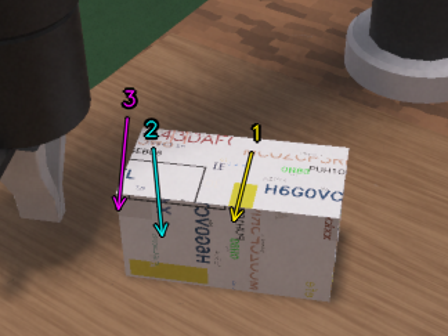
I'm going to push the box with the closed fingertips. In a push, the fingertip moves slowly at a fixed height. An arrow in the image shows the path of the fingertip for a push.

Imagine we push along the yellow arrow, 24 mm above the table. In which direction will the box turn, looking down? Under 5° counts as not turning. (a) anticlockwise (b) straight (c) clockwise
b
